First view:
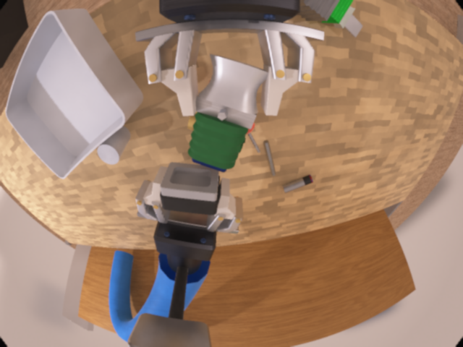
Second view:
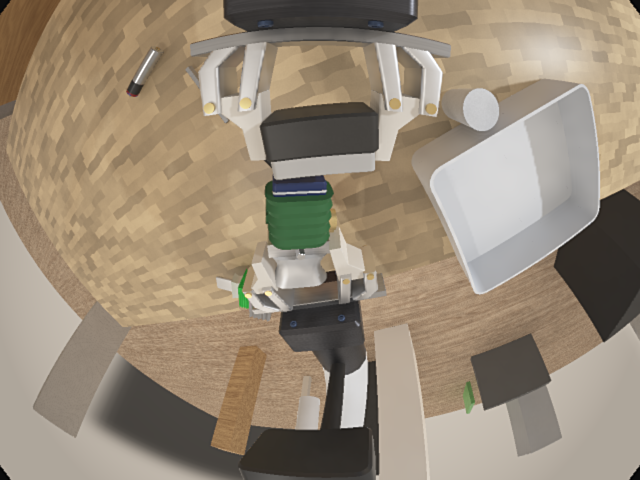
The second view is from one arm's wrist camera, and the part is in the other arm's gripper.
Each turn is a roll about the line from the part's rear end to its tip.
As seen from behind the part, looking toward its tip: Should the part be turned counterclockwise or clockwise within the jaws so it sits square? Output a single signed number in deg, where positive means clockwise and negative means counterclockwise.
-9.7
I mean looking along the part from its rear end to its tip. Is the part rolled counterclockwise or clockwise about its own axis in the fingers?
clockwise
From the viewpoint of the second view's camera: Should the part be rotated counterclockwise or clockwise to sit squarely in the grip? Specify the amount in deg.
9.7° clockwise
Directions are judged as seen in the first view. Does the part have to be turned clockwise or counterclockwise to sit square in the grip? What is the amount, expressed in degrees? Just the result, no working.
9.7° counterclockwise
